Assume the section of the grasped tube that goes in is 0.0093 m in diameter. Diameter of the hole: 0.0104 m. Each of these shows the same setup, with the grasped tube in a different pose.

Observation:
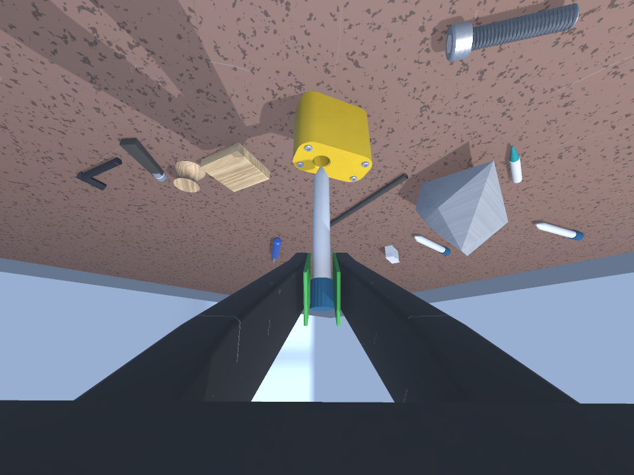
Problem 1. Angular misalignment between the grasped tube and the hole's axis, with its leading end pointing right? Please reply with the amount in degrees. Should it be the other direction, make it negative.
0.0
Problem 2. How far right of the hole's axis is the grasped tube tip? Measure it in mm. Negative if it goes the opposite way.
0
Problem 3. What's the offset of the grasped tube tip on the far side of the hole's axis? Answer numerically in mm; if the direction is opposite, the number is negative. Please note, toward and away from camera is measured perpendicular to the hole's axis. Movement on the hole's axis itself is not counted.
0
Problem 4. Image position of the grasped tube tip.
(321, 167)
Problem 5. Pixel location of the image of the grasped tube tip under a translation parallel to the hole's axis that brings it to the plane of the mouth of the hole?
(321, 162)
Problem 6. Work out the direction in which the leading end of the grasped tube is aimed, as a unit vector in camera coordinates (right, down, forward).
[0.00, -0.91, 0.42]

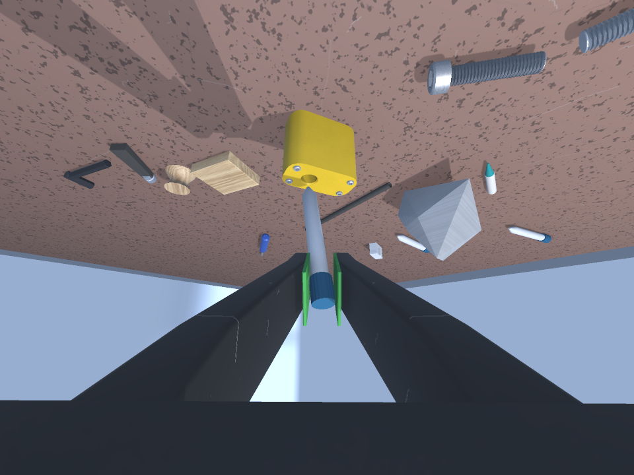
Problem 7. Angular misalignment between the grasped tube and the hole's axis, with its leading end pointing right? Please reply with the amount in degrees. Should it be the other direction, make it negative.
-5.6
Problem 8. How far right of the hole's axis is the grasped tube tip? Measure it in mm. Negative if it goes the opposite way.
0
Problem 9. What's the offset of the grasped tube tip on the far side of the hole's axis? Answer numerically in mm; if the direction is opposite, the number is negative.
5
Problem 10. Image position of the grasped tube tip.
(308, 187)
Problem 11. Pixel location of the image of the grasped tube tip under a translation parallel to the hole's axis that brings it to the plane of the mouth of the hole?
(308, 183)
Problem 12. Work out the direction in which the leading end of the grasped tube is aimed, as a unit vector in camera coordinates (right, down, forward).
[-0.11, -0.76, 0.65]

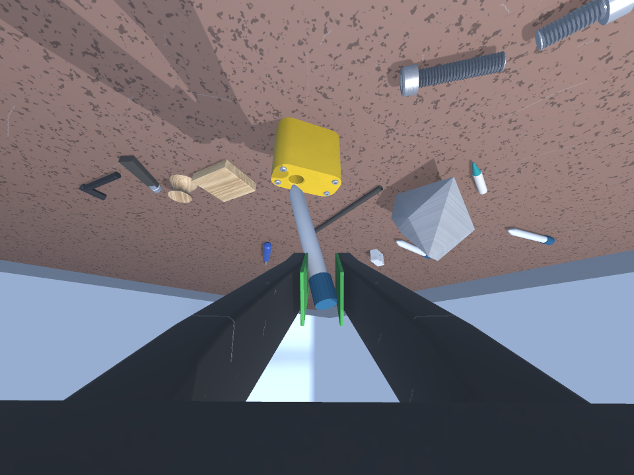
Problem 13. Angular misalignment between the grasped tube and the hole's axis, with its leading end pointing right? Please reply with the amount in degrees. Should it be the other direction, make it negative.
-12.4
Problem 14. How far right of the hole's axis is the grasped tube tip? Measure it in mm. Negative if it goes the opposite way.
-2
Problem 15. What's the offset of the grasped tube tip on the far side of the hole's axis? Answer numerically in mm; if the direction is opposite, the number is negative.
-8
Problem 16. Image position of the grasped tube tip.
(293, 185)
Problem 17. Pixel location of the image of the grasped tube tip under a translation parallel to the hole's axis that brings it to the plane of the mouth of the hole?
(294, 172)
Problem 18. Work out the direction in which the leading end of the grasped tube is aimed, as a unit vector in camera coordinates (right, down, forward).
[-0.24, -0.77, 0.59]

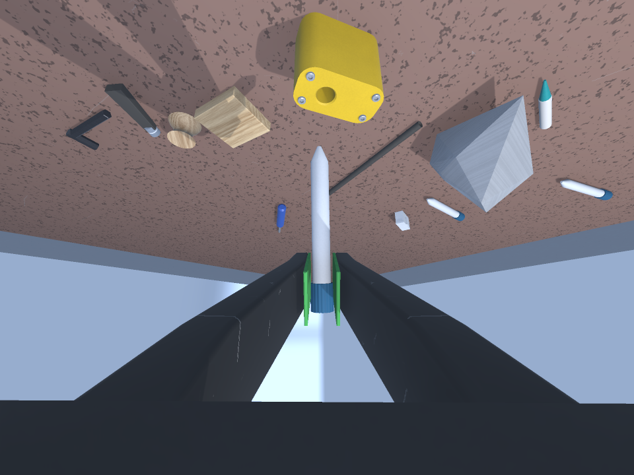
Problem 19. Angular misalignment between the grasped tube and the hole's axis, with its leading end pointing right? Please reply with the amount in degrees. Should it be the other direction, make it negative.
-0.5
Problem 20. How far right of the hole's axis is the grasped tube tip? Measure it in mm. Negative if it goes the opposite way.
-4
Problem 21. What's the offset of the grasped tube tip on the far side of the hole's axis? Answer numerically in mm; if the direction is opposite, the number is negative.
6
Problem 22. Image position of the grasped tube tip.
(319, 147)
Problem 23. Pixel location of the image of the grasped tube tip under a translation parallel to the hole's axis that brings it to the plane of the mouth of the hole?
(318, 105)
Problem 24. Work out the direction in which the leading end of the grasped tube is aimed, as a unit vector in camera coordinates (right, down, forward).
[-0.02, -1.00, 0.08]

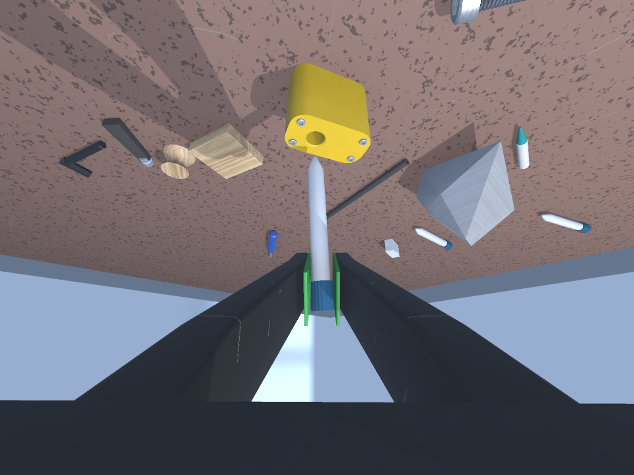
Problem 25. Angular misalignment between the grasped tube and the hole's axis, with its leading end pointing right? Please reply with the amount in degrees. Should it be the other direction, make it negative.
-3.1
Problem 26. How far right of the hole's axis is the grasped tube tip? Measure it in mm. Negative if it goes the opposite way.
0
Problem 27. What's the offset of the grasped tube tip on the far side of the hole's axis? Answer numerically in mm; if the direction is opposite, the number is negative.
5
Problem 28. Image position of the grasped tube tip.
(314, 157)
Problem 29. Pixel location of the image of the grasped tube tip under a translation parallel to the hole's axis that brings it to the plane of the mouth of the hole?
(314, 145)
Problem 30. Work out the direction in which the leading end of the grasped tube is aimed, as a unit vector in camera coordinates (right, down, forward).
[-0.05, -0.96, 0.27]

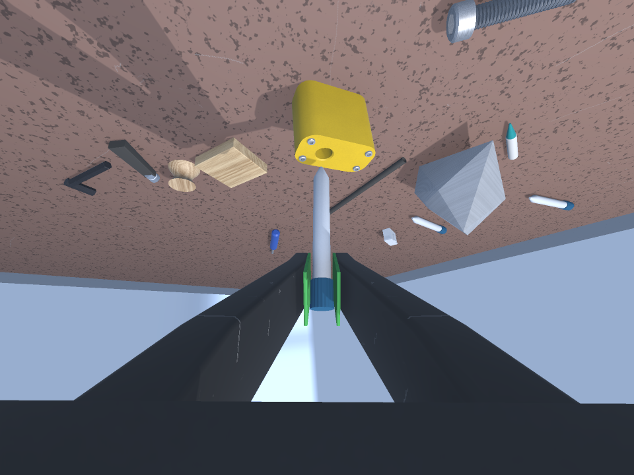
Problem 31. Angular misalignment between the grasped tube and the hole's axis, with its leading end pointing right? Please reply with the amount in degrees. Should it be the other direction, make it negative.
4.4
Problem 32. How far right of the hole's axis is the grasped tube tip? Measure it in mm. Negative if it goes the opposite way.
-3
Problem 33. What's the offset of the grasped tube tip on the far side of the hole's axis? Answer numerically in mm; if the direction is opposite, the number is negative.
4
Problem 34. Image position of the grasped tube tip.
(321, 167)
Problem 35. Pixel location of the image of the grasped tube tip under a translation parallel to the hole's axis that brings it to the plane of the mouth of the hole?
(320, 159)
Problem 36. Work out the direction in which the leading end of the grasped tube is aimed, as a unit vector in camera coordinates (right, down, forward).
[0.00, -0.91, 0.42]

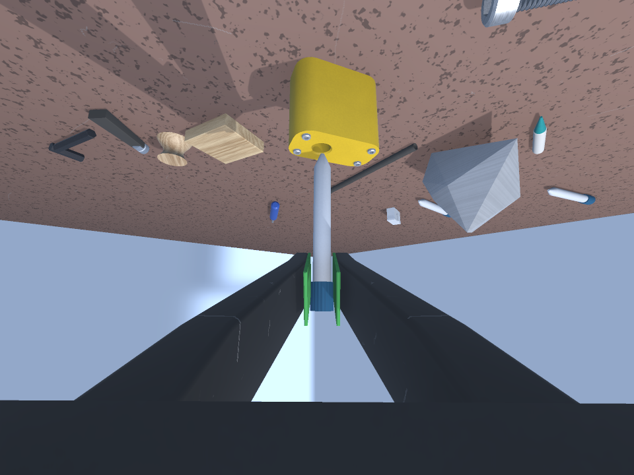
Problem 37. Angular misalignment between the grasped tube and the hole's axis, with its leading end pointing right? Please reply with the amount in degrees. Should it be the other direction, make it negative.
0.5
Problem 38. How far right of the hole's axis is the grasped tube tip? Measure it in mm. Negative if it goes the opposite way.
1
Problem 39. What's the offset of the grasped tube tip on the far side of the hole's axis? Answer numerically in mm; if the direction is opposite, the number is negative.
5
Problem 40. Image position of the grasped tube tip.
(322, 154)
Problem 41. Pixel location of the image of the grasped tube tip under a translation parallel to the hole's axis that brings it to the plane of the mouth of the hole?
(322, 154)
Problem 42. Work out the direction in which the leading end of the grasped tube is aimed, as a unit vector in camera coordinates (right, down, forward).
[0.01, -0.98, 0.22]
